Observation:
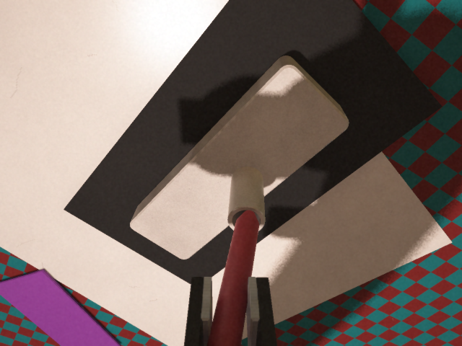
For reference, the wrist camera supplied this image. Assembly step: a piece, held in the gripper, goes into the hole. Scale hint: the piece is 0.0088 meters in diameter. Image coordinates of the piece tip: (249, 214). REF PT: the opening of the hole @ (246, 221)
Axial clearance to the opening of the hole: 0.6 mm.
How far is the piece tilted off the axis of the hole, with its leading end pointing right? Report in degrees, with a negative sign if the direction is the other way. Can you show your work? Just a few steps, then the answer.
Leading end at (249, 214)
30 mm back along its center line: (236, 279)
If it were straight, that would be at (248, 277)
The difference has a component of 11.9 px left
At about 3.22 px/mm, that's 11.9 / 3.22 = 3.7 mm
Its back end leans asin(3.7 / 30) = 7° that way, so its leading end points right
So: +7

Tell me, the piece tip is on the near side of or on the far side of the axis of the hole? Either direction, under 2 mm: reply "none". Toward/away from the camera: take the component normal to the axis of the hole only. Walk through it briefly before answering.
Leading end at (249, 214), hole at (246, 221)
Gap along the axis ≈ 0.6 mm
Pushed straight in, it lands at (249, 213)
Its miss has a component of 7.7 px to the near side
Scale that way ≈ 1.96 px/mm
Offset = 7.7 / 1.96 = 3.9 mm
So: Near side

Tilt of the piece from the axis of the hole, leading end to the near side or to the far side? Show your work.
If it were straight, the piece would be seen about 40° from end-on
It's seen about 43° from end-on
Its back end leans 43 - 40 = 3° to the far side, so its leading end points to the near side
So: Near side

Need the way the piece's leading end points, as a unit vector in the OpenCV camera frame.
[0.17, -0.57, 0.80]

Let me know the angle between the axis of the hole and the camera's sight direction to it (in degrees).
41°
